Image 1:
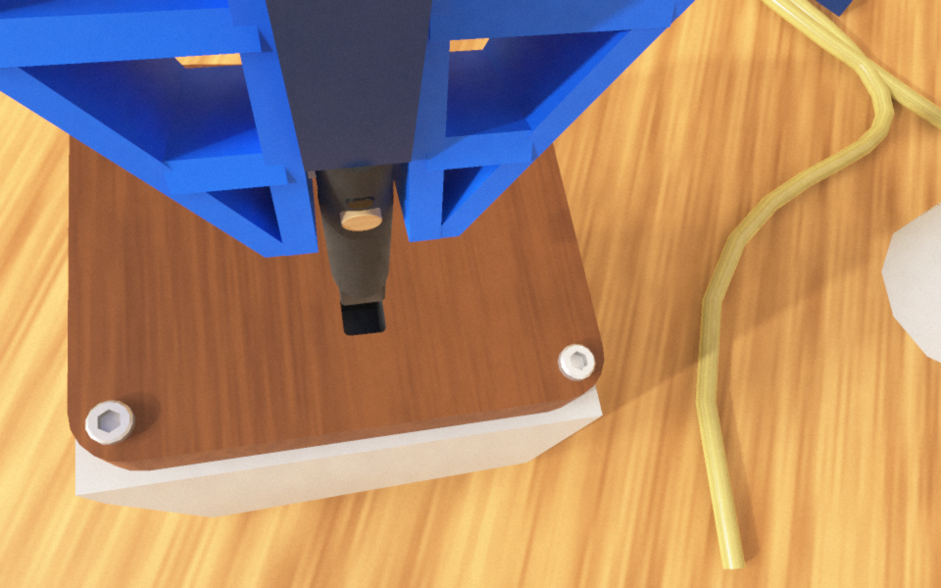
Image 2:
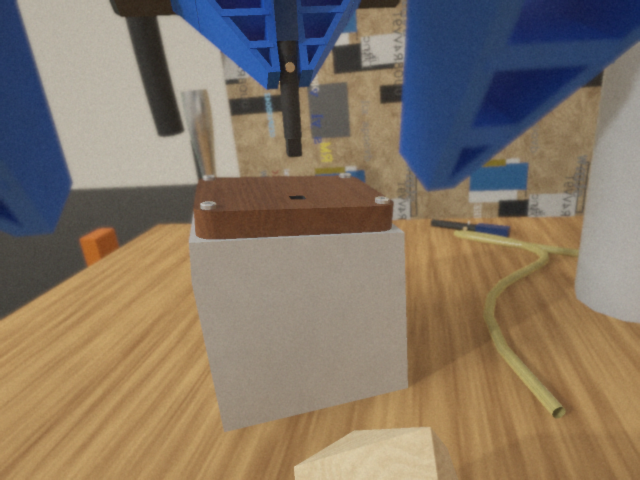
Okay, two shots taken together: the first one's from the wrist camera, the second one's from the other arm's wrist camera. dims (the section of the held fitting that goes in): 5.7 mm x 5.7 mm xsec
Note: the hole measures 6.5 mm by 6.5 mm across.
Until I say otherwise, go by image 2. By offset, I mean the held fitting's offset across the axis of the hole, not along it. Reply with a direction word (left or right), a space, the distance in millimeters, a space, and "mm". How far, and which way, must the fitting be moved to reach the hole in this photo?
right 1.4 mm
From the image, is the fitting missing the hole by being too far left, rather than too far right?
Yes
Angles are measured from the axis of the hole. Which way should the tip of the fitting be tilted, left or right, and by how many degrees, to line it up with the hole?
Left, 4.6 degrees
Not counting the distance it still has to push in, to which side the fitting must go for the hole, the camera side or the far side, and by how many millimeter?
To the far side, 1.8 mm.
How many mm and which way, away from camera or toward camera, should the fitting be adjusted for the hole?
1.8 mm away from the camera.
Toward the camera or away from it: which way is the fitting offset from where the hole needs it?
Toward
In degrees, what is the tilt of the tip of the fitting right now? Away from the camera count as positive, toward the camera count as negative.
+3.9°
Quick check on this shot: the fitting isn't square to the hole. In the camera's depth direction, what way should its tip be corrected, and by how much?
Toward the camera, 3.9°
